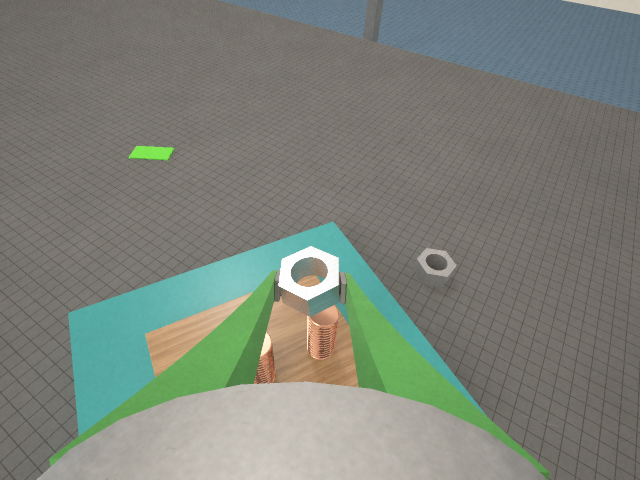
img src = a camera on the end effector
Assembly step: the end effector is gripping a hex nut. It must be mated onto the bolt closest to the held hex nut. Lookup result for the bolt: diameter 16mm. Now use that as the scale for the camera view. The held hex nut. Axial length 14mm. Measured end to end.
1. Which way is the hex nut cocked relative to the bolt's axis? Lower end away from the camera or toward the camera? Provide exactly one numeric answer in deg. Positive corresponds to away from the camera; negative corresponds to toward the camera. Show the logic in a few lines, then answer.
If it were straight, the hex nut would be seen about 36° from end-on
It's seen about 35° from end-on
Its rear end leans 36 - 35 = 1° toward the camera, so its lower end points away from the camera
=> +1
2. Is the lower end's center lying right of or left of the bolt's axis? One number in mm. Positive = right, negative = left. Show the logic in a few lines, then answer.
Lower end at [311, 289], bolt at [323, 312]
Gap along the axis ≈ 19.6 mm
Pushed straight on, it lands at [310, 312]
Its miss has a component of 12.7 px left
Scale that way ≈ 1.99 px/mm
Offset = 12.7 / 1.99 = 6.4 mm
=> -6.4
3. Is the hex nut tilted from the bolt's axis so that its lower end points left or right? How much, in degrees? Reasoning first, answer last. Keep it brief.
Lower end at [311, 289]
10 mm back along its center line: [309, 276]
If it were straight, that would be at [312, 276]
The difference has a component of 2.5 px left
At about 2.25 px/mm, that's 2.5 / 2.25 = 1.1 mm
Its rear end leans asin(1.1 / 10) = 6° that way, so its lower end points right
=> right, 6 degrees
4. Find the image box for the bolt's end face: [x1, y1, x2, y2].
[309, 300, 337, 325]
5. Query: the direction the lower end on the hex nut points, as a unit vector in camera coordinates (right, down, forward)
[0.07, 0.67, 0.74]
